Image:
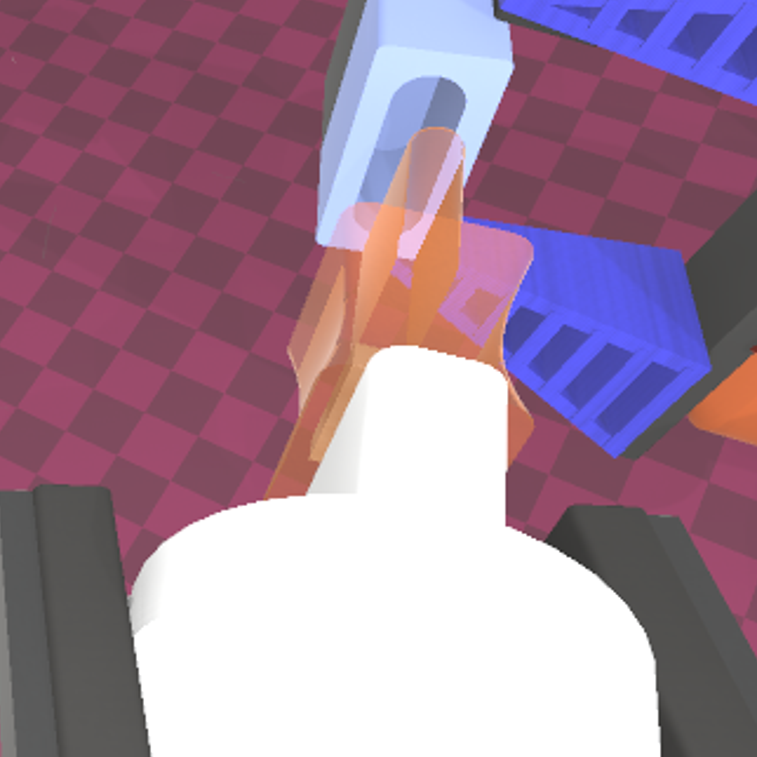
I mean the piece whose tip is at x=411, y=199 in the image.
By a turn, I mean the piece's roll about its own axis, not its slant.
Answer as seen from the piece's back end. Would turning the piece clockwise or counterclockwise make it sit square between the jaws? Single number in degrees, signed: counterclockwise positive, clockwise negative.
-1
